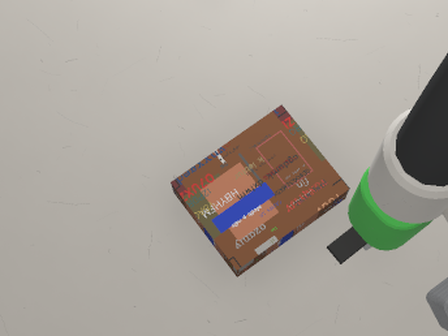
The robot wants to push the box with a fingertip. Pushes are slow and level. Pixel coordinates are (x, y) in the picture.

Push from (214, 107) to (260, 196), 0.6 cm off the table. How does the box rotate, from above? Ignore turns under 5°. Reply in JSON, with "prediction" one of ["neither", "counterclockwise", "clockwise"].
{"prediction": "neither"}
